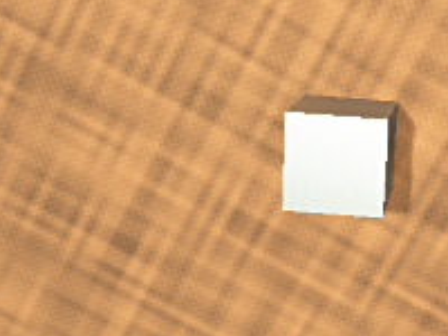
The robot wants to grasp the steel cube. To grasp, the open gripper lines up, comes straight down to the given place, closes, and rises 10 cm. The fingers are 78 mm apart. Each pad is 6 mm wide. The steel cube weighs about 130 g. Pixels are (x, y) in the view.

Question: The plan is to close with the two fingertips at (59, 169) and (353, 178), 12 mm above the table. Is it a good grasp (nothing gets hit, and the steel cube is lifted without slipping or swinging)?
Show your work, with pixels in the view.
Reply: Way in: a finger hits the steel cube at (346, 204).
Answer: No
